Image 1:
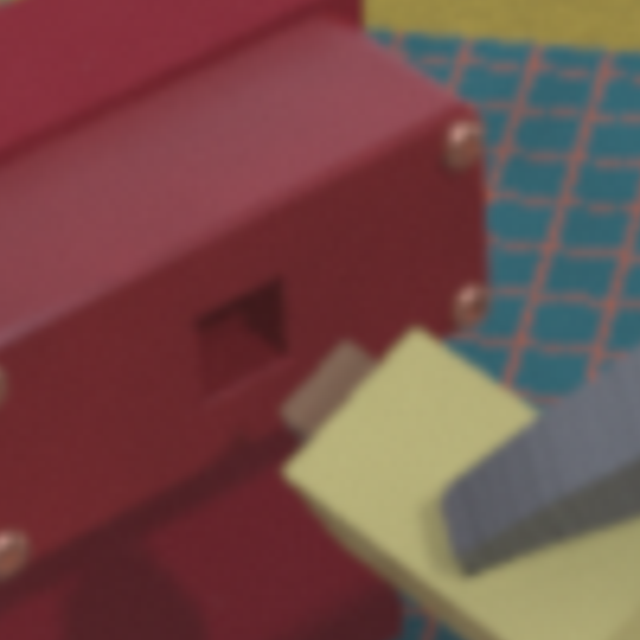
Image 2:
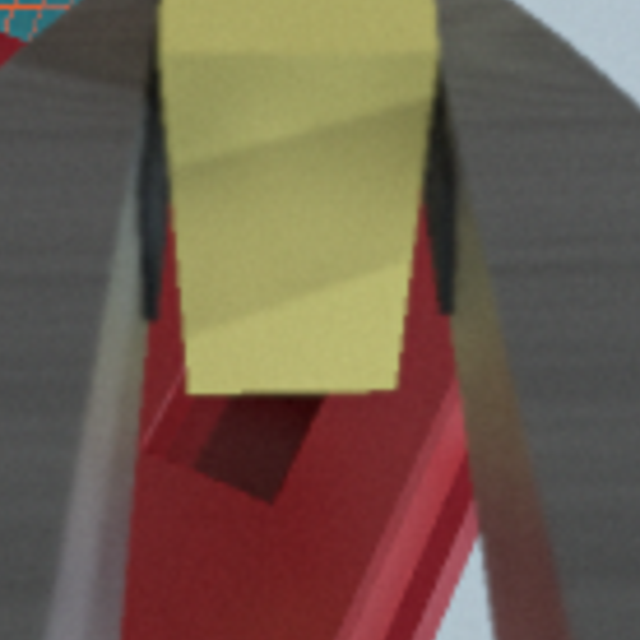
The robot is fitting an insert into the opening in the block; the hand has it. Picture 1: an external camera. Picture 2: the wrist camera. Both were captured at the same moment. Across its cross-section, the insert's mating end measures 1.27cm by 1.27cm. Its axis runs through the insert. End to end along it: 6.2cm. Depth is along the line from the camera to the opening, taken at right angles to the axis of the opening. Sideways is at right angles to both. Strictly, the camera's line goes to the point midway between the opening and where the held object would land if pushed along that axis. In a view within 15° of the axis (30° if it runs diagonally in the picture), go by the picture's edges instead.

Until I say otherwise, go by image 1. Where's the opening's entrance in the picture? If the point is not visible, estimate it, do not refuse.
(244, 340)

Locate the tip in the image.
(331, 401)

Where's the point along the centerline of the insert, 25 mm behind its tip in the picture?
(457, 494)

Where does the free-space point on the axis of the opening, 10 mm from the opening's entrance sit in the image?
(289, 376)

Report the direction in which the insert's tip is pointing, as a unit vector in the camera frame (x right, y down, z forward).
[-0.59, -0.38, 0.72]

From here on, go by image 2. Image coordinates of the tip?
(289, 310)

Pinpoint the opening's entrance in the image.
(237, 414)

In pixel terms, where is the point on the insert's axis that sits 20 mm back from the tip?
(291, 205)

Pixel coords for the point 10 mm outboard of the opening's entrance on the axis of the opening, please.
(234, 371)

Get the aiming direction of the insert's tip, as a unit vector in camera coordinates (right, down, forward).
[-0.04, 0.57, 0.82]

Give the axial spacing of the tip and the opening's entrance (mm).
22.5

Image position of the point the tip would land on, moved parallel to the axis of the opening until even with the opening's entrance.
(290, 412)

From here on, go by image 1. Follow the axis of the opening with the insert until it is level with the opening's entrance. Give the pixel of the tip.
(226, 319)

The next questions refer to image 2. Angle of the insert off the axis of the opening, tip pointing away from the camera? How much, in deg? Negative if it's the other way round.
1.4

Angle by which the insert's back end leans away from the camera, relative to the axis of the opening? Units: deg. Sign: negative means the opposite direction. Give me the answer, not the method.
-1.4

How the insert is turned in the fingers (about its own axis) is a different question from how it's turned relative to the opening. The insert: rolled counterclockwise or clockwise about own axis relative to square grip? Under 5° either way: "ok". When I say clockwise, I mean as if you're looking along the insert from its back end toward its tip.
ok

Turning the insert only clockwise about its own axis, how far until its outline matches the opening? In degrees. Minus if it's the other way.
25.9

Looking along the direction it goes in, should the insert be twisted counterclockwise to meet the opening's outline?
No.

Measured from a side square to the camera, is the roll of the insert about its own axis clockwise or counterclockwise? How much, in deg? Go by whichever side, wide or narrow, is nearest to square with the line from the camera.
1.7° counterclockwise

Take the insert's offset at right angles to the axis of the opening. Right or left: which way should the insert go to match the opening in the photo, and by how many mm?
Left, 5.5 mm

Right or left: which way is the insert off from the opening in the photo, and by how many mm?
Right, 5.5 mm
